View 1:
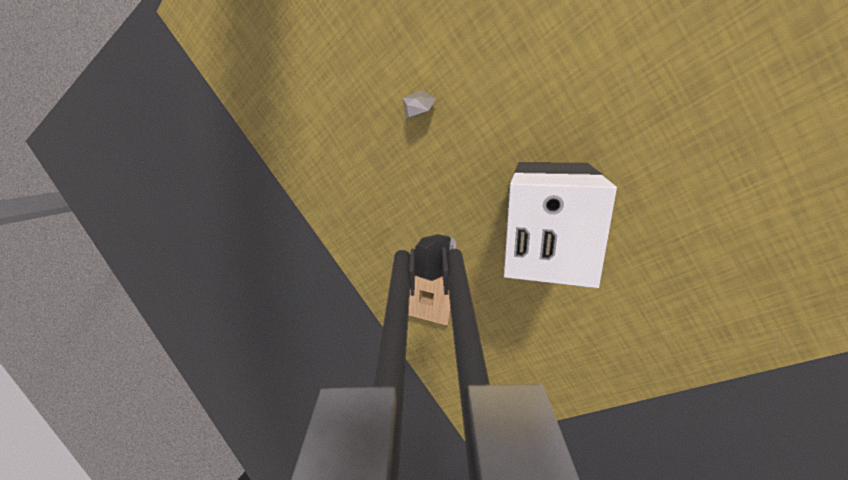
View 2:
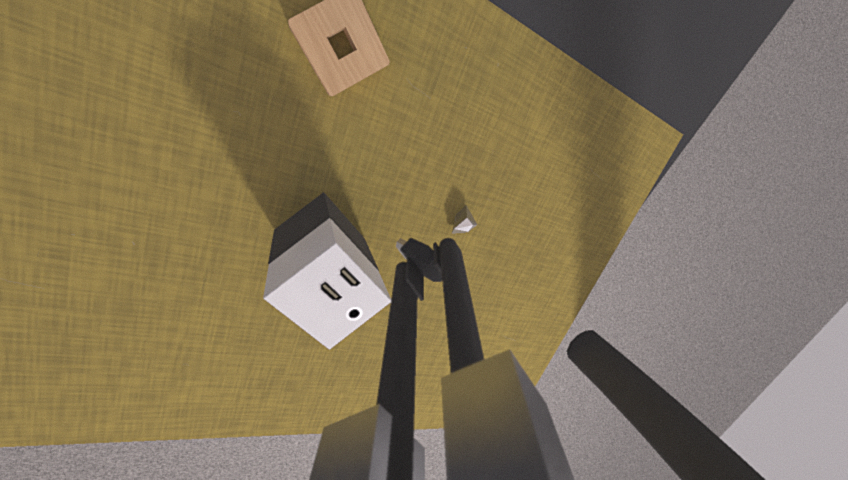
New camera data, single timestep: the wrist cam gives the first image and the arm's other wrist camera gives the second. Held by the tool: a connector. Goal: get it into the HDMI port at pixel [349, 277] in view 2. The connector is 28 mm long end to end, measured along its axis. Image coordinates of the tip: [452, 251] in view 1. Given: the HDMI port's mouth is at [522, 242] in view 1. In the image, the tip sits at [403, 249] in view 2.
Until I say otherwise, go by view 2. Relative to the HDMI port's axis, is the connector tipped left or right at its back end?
right
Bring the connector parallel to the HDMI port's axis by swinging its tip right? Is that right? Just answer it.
yes
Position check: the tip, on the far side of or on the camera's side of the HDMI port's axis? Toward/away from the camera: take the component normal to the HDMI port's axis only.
camera's side
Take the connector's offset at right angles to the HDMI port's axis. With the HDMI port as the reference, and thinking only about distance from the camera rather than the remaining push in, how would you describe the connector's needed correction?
Further from the camera
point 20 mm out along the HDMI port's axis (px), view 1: [520, 256]
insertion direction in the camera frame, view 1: [0.31, -0.32, 0.89]
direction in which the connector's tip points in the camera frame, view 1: [0.58, -0.15, 0.80]
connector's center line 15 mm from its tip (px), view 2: [421, 259]
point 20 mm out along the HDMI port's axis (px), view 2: [354, 297]
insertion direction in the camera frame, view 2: [-0.33, -0.39, 0.86]
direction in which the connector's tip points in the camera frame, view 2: [-0.62, -0.28, 0.73]
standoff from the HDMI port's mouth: 16 mm
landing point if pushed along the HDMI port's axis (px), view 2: [395, 237]
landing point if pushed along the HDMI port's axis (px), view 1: [458, 241]
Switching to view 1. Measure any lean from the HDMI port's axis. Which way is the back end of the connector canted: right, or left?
It's canted left.
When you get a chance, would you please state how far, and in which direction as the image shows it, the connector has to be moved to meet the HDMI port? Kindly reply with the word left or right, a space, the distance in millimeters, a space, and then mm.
right 32 mm
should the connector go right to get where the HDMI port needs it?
yes
